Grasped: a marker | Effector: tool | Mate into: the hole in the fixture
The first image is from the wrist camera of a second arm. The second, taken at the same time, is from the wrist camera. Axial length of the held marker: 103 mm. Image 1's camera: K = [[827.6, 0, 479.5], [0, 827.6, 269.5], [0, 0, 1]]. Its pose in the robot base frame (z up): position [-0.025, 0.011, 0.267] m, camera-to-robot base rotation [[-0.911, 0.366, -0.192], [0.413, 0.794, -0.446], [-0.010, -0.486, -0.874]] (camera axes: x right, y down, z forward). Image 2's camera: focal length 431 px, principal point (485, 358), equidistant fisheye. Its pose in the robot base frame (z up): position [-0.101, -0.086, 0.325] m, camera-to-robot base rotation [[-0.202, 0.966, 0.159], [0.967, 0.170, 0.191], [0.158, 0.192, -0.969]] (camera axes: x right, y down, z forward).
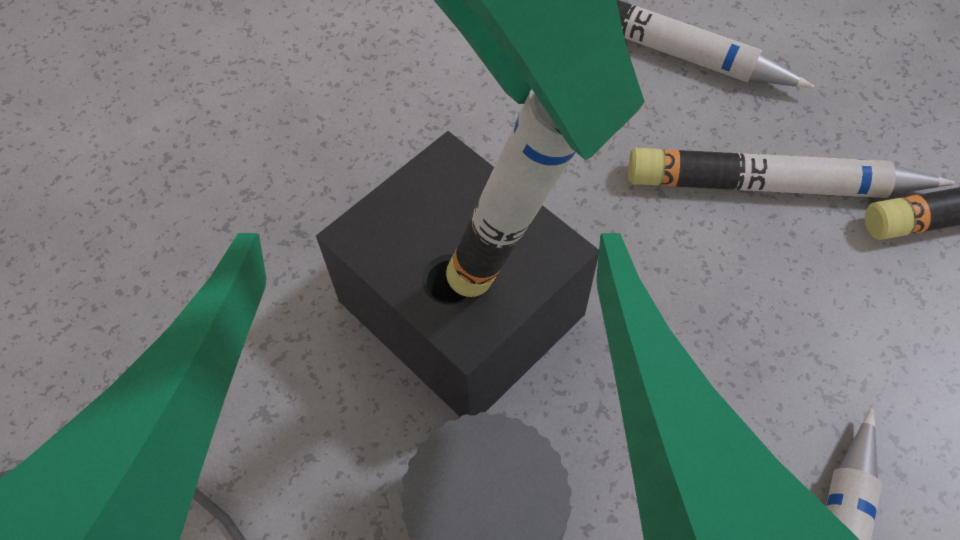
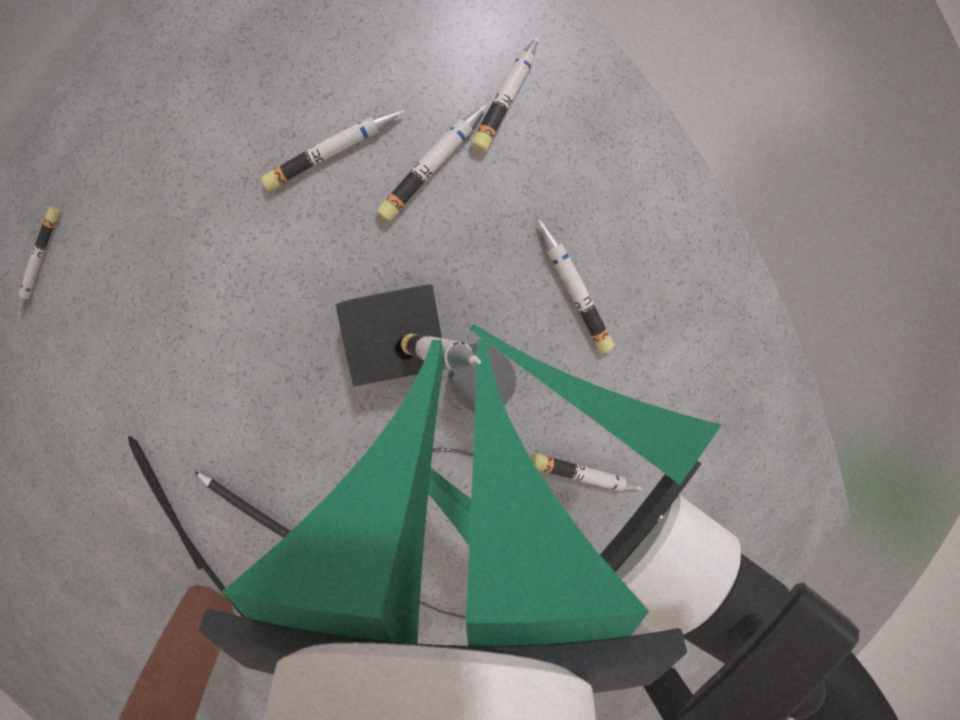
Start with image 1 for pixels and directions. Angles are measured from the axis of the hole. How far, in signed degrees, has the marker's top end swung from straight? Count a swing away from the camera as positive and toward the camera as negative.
-9°
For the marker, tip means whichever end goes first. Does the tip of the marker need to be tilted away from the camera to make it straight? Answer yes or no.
no
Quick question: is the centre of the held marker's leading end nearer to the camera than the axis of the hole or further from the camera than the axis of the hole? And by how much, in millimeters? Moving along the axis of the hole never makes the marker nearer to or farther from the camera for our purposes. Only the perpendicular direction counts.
1.1 mm nearer
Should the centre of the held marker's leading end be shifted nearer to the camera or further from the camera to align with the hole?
further
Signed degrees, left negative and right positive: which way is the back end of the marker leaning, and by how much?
+12°
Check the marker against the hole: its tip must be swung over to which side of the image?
Right
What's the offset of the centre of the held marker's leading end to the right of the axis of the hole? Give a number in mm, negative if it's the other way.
4.7
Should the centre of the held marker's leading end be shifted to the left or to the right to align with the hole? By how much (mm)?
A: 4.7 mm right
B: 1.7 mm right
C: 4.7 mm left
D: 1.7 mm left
C
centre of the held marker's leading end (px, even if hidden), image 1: (468, 275)
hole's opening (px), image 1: (450, 279)
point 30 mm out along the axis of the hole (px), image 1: (445, 215)
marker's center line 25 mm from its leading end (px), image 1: (489, 238)
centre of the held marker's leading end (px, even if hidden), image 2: (411, 344)
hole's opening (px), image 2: (405, 349)
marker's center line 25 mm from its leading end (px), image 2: (422, 347)
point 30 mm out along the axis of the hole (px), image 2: (404, 359)
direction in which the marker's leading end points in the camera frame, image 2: [-0.39, -0.09, 0.92]
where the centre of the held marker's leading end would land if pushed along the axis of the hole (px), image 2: (411, 343)
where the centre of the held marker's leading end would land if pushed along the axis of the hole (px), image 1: (469, 281)
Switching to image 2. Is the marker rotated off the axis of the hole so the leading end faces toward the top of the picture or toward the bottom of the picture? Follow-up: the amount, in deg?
5° down
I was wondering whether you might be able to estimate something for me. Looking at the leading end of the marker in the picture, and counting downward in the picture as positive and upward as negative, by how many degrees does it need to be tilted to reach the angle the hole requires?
-5°
